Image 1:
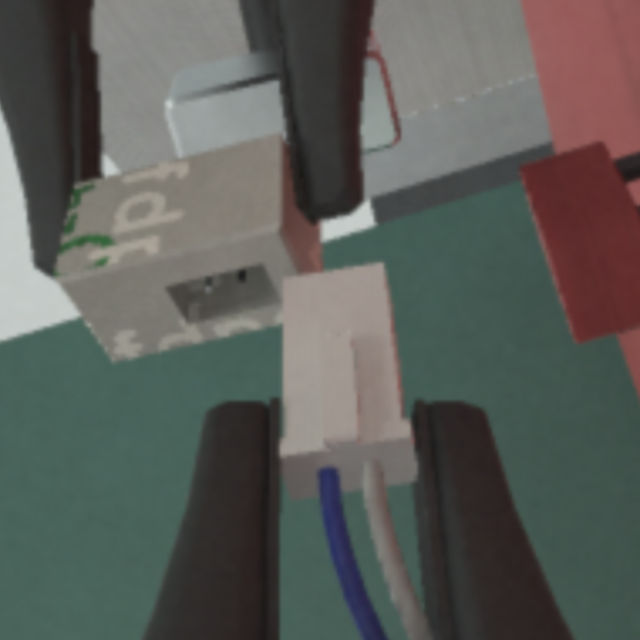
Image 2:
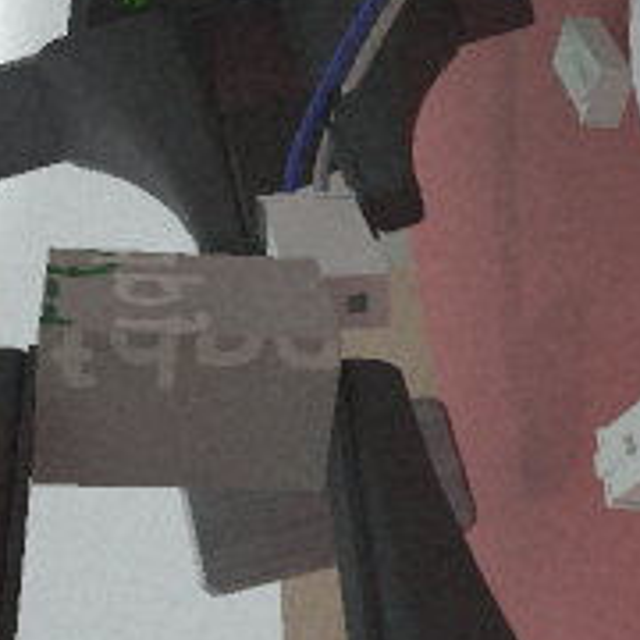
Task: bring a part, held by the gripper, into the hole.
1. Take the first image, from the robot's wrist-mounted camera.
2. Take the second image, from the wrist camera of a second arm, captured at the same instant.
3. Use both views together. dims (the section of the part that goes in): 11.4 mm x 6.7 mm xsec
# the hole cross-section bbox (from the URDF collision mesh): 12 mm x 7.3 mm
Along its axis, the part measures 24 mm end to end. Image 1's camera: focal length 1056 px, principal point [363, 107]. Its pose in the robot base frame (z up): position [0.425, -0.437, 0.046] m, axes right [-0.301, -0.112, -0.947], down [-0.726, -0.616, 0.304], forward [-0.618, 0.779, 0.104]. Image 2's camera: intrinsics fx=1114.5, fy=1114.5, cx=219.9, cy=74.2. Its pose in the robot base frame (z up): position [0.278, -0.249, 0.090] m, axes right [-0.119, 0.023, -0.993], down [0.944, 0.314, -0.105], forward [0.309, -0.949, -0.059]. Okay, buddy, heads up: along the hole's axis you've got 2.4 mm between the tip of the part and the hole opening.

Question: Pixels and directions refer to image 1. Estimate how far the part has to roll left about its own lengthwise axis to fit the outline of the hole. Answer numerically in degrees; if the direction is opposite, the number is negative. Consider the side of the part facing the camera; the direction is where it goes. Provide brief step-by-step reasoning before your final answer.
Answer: Across its tip, its midline runs from [288, 296] to [387, 281]
Matched to the hole, that would run from [290, 301] to [385, 276]
So it's rolled about 7° right
Final answer: 7

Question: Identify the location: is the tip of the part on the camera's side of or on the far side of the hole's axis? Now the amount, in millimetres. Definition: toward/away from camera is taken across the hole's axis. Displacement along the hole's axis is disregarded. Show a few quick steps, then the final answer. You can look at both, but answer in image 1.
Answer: Image 1: tip at [337, 289], hole at [224, 294]
Image 2: tip at [337, 305], hole at [214, 318]
Let g be the gap along the axis, d the offset away from image 1's camera, and s the offset to the right in image 1
s ≈ 13.0 mm
In image 1 it looks -1.1 mm out along the axis: 0.76 g + 0.65 d - 0.04 s = -1.1
In image 2 it looks -0.6 mm out along the axis: 0.52 g + 0.85 d + 0.1 s = -0.6
Solving: g = 2.4 mm, d = -3.7 mm
Final answer: camera's side, 3.7 mm

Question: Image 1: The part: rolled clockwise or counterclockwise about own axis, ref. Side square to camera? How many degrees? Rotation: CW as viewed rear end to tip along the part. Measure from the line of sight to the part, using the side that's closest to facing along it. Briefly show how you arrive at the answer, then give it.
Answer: Across its tip, its midline runs from [288, 296] to [387, 281]
Square to the camera, that would run from [287, 292] to [387, 285]
So it's rolled about 7° counterclockwise
Final answer: counterclockwise, 7°

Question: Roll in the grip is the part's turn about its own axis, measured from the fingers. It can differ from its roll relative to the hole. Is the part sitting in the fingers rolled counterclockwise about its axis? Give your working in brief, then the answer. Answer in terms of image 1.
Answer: Across its tip, its midline runs from [288, 296] to [387, 281]
Square in the fingers, that would run from [287, 288] to [387, 289]
So it's rolled about 13° counterclockwise
Final answer: yes

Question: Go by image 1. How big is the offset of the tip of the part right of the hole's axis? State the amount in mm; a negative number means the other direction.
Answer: 13.0

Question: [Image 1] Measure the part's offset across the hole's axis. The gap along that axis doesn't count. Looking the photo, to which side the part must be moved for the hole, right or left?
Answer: Left

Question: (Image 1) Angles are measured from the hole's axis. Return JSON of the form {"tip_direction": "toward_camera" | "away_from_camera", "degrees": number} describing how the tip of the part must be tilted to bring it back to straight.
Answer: {"tip_direction": "toward_camera", "degrees": 3}

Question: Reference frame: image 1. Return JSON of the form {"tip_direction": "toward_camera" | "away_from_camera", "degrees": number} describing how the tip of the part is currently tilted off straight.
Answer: {"tip_direction": "away_from_camera", "degrees": 3}

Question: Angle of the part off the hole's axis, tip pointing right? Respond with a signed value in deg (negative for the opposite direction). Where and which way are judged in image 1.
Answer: -1
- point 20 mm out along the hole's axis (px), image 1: [215, 445]
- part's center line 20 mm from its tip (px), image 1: [347, 436]
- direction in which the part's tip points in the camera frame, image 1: [-0.07, -0.59, 0.81]
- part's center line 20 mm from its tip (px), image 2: [312, 230]
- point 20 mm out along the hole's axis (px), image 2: [201, 232]
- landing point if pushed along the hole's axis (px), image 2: [341, 316]
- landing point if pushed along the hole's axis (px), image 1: [337, 273]
